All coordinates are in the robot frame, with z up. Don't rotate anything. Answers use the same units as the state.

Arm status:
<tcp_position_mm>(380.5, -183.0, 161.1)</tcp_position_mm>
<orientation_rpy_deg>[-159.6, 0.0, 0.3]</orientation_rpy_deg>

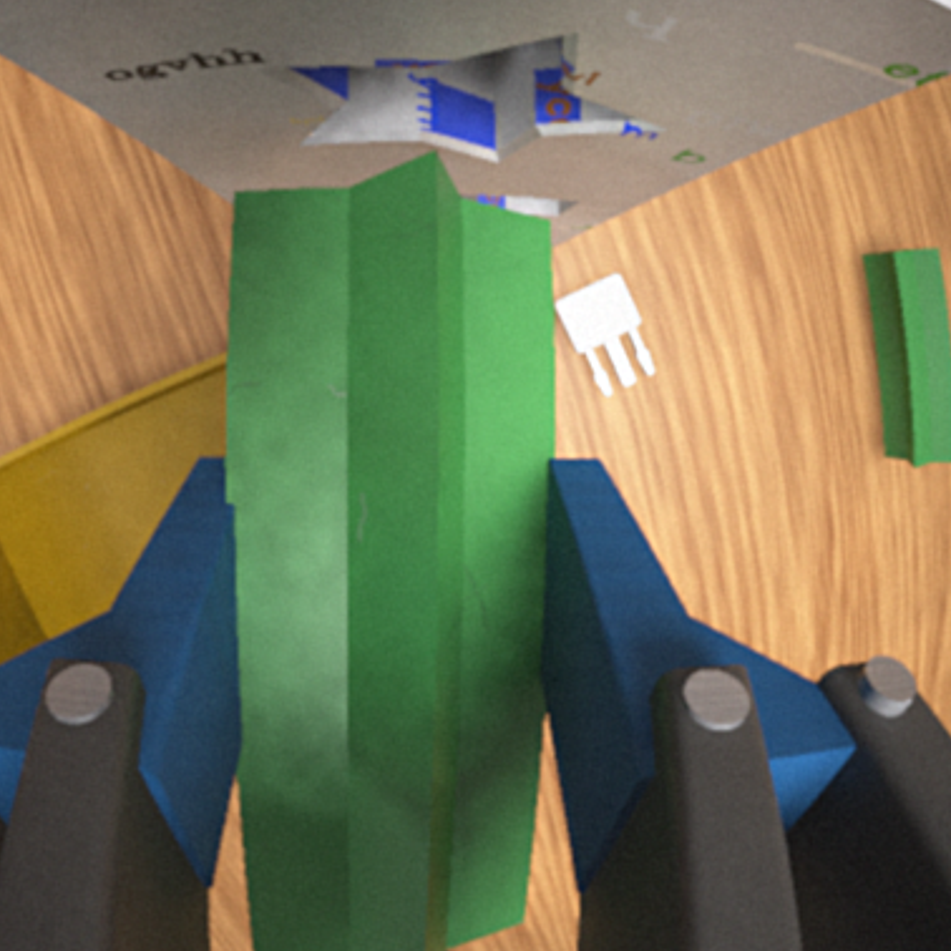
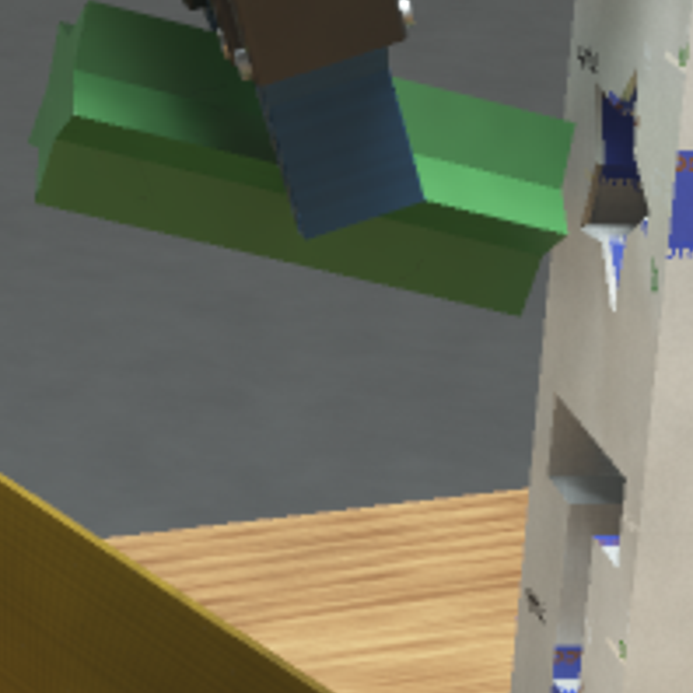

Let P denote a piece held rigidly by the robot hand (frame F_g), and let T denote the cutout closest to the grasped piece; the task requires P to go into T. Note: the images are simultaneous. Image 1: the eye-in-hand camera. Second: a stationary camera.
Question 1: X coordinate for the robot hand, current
380.5 mm
